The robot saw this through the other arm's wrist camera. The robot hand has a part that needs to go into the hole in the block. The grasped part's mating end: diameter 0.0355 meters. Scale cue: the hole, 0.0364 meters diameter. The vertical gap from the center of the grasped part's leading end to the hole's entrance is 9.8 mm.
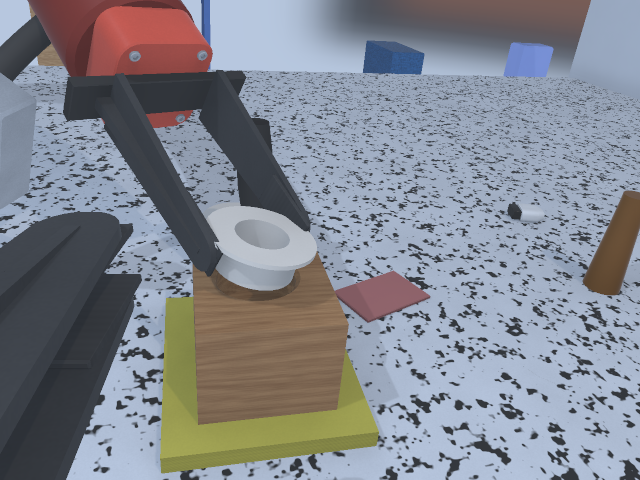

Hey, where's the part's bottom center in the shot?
[253, 266]
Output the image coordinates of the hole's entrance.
[256, 275]
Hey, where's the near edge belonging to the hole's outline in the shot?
[255, 298]
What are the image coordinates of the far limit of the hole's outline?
[256, 255]
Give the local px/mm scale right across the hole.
2.2
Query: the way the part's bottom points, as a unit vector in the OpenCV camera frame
[-0.29, 0.84, 0.45]
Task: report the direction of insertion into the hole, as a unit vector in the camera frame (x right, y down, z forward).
[-0.09, 0.88, 0.47]
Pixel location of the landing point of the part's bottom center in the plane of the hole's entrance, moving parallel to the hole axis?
[252, 284]
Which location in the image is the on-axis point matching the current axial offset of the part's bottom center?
[256, 257]
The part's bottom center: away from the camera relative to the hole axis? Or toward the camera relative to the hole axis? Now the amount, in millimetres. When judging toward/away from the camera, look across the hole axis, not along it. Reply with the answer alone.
toward, 7.8 mm
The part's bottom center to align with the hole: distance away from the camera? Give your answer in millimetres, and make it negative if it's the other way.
7.8
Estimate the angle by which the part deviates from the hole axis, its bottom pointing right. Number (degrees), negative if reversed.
-12
